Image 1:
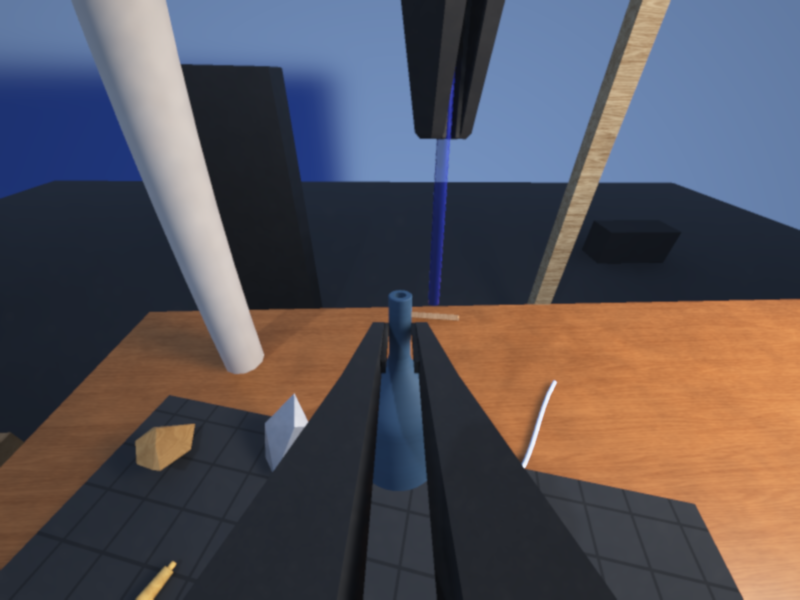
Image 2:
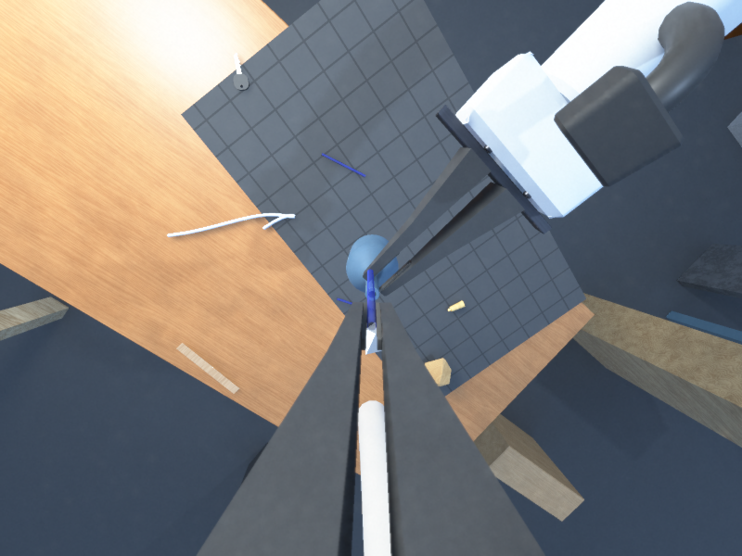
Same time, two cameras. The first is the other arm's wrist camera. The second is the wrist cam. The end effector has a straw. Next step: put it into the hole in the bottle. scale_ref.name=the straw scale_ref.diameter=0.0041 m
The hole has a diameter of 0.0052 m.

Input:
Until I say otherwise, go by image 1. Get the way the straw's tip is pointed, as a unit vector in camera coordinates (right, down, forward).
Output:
[0.00, 0.87, 0.48]
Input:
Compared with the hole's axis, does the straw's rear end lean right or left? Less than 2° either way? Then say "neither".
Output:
neither
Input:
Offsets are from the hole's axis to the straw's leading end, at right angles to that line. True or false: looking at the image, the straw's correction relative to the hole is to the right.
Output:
False
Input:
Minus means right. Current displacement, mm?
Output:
-13.4 mm
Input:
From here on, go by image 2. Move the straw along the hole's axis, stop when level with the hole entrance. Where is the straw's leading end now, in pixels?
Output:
(370, 270)
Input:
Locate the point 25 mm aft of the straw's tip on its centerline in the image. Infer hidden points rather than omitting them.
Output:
(370, 285)
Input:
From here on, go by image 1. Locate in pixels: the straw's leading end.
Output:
(433, 303)
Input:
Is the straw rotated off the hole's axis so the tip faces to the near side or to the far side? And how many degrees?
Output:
1° to the far side
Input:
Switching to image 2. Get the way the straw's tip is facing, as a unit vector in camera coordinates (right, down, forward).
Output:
[-0.01, -0.33, 0.95]
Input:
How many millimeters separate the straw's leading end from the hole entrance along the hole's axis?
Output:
2.7 mm
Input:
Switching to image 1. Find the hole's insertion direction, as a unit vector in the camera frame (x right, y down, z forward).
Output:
[-0.01, 0.88, 0.48]
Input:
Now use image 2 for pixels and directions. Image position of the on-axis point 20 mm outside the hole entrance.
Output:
(372, 306)
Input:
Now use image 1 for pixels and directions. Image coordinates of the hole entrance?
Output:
(400, 295)
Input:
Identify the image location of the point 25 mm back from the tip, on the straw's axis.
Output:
(437, 240)
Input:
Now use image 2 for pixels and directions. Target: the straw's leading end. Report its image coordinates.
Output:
(370, 272)
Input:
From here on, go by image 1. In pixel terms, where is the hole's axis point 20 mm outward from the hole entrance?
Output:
(401, 249)
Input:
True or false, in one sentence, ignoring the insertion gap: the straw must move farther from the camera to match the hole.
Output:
True, it must move farther from the camera.
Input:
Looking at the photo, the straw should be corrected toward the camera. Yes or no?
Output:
No
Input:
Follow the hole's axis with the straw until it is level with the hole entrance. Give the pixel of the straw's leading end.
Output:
(432, 309)
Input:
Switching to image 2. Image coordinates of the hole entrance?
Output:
(372, 294)
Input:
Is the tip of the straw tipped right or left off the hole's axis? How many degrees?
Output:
1° left
